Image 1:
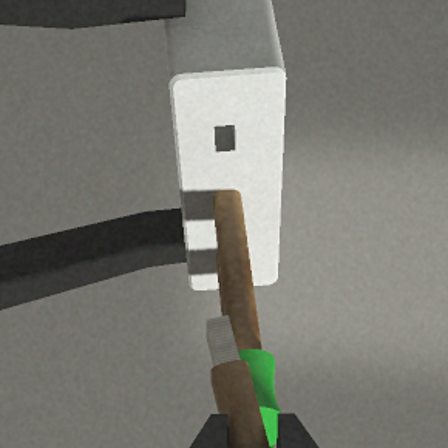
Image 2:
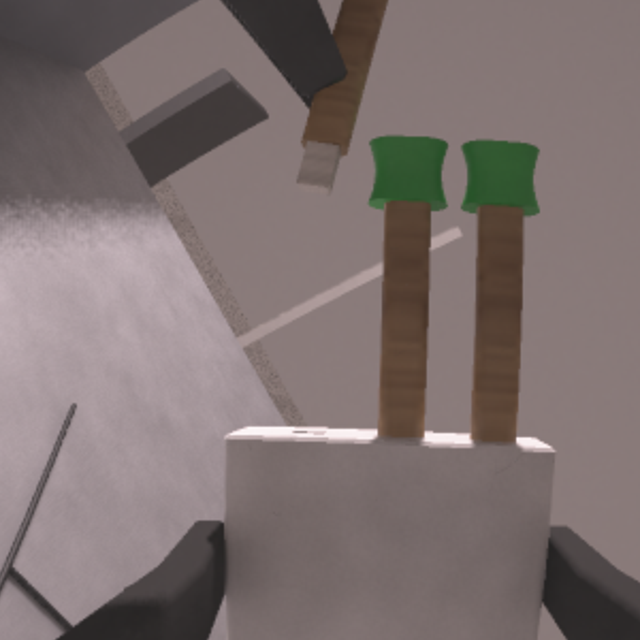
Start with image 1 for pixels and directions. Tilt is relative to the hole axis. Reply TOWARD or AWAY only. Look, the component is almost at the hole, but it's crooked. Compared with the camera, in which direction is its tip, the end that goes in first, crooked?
TOWARD
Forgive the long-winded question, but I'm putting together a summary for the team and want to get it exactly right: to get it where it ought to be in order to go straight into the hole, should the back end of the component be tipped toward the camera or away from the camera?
Toward
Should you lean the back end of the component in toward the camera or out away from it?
toward
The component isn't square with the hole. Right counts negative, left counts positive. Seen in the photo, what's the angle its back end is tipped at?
-8°
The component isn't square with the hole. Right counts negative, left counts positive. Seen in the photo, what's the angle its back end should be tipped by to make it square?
8°
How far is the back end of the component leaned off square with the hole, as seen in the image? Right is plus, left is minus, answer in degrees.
8°
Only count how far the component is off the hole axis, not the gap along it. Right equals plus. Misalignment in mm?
-5.4 mm
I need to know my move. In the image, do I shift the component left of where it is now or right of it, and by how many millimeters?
Right of it, 5.4 mm
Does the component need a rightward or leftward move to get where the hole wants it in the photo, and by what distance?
Rightward, 5.4 mm
